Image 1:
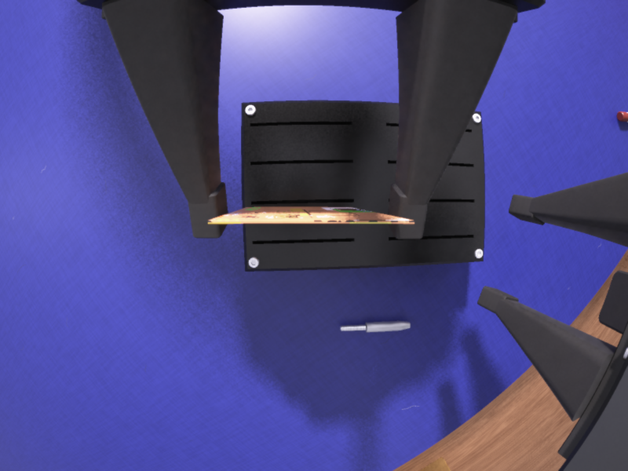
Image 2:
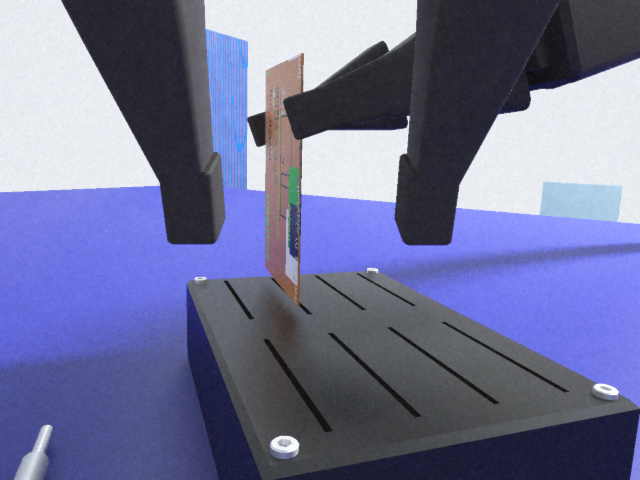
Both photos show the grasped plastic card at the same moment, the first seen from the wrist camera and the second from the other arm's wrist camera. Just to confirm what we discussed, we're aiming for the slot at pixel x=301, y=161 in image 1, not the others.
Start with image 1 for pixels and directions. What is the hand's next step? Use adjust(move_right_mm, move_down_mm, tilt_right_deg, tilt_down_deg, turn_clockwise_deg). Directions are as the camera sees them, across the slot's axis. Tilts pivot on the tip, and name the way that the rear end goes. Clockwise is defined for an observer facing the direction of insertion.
adjust(1.4, -24.4, -2, -1, -2)
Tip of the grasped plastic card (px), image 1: (299, 207)
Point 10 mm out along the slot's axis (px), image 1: (302, 159)
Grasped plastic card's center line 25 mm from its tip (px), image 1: (301, 210)
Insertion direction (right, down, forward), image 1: [-0.05, -0.11, 0.99]
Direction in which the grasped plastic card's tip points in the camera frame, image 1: [-0.09, -0.13, 0.99]
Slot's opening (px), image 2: (337, 290)
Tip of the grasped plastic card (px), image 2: (280, 284)
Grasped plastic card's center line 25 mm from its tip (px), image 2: (280, 224)
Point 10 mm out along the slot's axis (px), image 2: (338, 267)
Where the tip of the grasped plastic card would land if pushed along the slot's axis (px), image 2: (280, 293)
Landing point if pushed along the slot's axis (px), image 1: (299, 207)

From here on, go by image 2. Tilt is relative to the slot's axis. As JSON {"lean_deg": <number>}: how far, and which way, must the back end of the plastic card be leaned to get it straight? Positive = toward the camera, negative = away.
{"lean_deg": -2}

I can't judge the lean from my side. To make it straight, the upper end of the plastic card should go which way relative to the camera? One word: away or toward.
away
